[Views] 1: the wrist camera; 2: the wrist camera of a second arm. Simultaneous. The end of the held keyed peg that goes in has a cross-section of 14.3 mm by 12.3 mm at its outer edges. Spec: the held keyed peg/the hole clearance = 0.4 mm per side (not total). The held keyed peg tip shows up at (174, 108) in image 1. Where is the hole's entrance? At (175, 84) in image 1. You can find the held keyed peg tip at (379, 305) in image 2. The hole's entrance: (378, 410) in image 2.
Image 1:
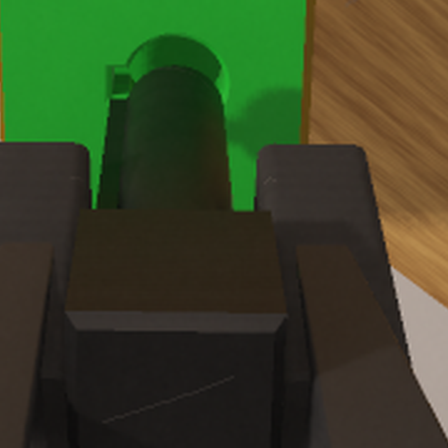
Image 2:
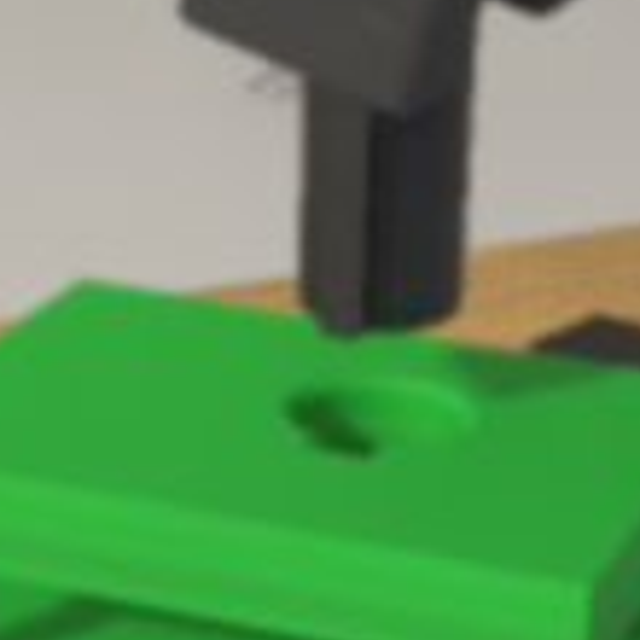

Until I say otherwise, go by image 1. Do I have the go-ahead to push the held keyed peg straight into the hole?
Yes. It's lined up and straight, so slide it straight in.
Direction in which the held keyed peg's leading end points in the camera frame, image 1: [0.02, -0.30, 0.95]
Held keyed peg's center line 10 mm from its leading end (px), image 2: (385, 172)
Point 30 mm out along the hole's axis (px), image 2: (394, 4)
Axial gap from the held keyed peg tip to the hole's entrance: 8 mm
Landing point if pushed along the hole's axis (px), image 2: (375, 410)
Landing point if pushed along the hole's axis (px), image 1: (174, 82)
